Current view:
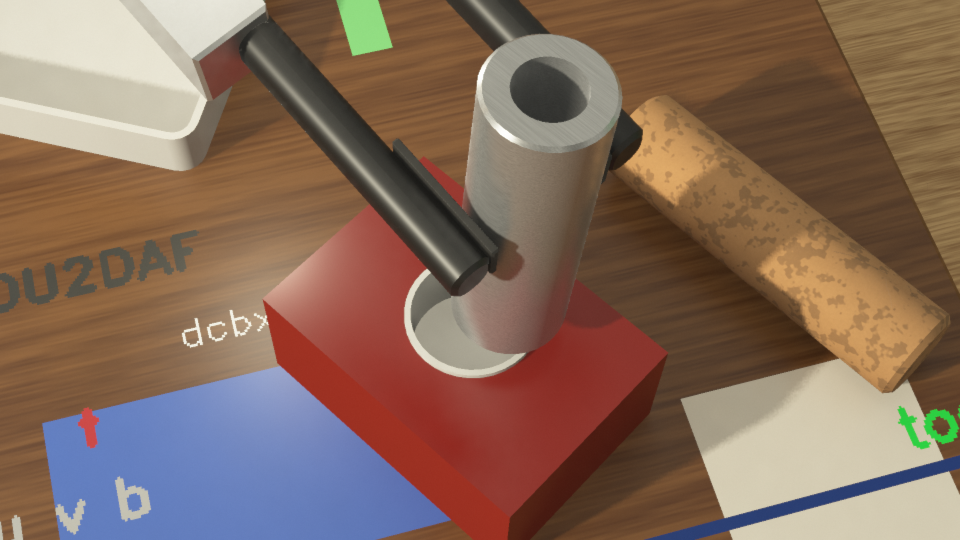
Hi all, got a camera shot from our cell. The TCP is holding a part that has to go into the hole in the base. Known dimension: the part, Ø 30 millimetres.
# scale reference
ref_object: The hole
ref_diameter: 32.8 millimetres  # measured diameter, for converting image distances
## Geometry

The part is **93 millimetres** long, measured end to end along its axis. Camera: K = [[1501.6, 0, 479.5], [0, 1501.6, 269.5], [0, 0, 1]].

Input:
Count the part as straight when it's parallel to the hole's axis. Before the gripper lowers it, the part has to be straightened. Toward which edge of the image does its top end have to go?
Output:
Left
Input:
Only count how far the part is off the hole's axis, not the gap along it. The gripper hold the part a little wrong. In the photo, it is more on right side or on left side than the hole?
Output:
Right side
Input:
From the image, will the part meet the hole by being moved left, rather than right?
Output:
Yes
